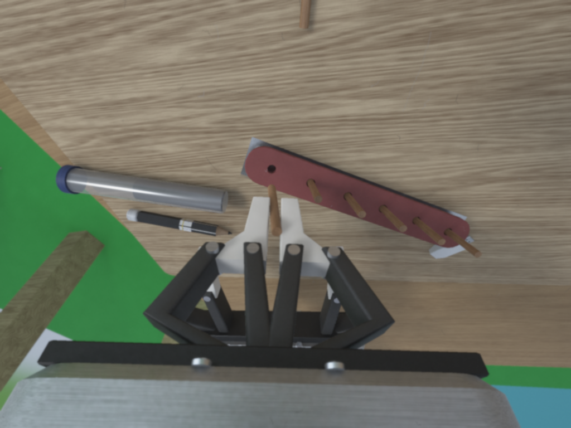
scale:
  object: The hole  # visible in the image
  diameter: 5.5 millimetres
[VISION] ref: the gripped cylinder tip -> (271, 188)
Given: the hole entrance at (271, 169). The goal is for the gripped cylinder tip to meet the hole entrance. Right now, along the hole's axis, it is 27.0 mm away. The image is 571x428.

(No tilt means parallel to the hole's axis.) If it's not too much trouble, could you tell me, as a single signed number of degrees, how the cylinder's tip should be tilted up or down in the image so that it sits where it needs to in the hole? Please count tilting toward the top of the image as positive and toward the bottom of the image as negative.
-7°
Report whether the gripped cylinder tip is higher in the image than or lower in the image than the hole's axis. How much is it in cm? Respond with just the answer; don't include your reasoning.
0.36 cm lower
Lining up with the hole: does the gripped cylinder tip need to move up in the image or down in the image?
Up
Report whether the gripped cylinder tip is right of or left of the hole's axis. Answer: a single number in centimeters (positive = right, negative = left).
-0.01
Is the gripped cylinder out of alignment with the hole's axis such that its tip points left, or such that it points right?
Left
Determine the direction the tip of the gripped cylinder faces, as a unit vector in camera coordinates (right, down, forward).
[-0.08, -0.51, 0.85]
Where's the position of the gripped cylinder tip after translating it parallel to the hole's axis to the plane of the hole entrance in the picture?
(271, 175)
